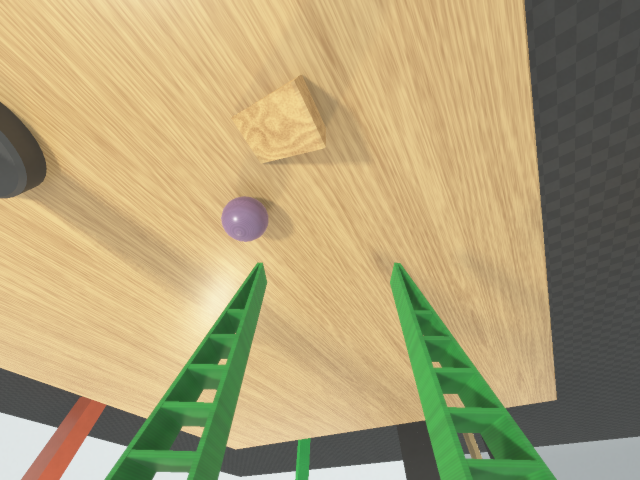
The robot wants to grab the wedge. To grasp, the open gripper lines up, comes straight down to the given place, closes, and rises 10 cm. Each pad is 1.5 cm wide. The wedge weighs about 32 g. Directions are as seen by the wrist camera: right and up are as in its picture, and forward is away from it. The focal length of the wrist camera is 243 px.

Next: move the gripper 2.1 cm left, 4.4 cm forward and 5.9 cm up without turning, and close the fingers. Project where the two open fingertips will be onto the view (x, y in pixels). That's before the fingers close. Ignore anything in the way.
(249, 183) and (343, 182)

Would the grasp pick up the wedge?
No
